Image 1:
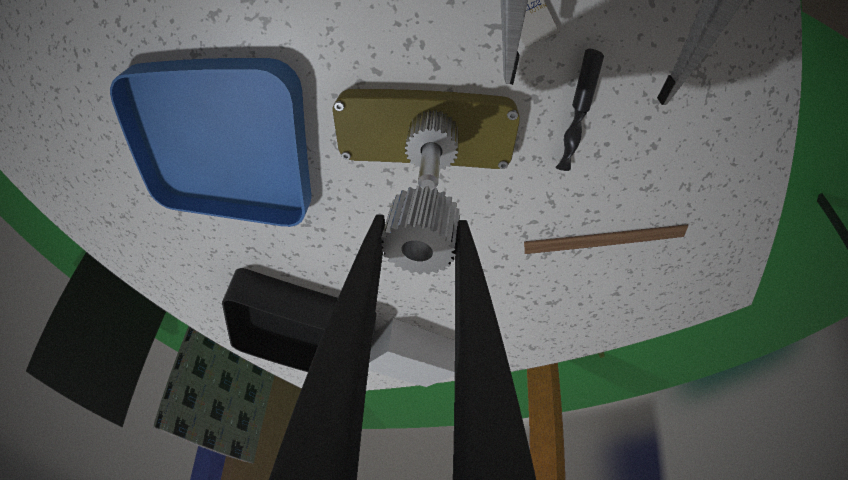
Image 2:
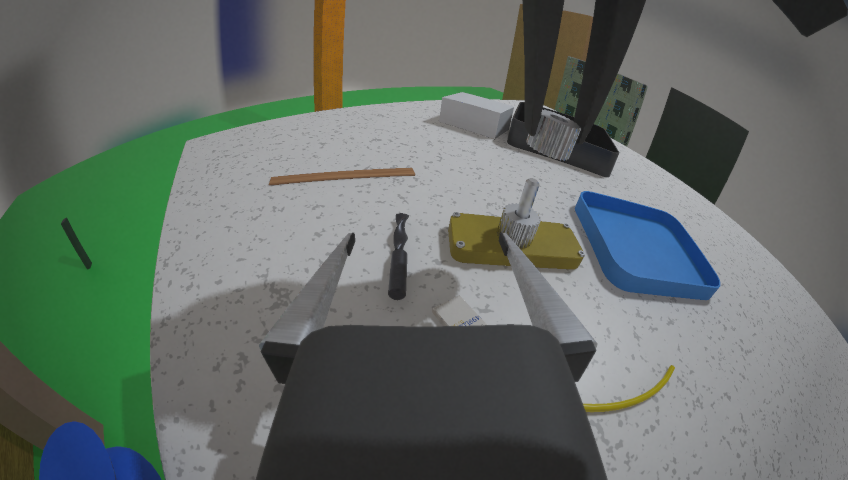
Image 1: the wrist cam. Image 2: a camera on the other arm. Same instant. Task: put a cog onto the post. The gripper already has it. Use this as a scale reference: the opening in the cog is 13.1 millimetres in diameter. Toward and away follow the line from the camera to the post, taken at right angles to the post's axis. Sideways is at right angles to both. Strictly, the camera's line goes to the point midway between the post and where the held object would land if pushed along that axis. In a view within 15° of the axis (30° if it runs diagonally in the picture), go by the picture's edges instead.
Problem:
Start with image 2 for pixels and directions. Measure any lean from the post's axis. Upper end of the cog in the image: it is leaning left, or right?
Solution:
right

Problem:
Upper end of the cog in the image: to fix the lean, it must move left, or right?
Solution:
left

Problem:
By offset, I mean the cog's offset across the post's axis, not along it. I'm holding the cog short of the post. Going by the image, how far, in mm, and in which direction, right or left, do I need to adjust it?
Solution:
3 mm, left

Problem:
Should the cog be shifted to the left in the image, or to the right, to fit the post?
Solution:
It should be shifted to the left.

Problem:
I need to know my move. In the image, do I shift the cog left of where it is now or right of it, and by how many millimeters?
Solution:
Left of it, 3 mm

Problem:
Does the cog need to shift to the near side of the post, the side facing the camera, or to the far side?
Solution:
far
